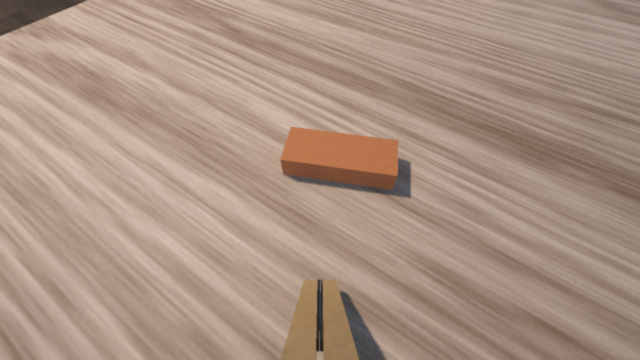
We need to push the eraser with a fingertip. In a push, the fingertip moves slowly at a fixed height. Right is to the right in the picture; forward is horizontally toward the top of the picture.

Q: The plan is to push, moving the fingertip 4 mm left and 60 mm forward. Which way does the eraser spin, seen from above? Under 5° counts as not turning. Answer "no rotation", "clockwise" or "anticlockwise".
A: clockwise

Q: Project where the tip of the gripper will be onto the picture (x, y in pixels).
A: (312, 160)

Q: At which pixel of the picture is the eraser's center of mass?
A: (340, 157)
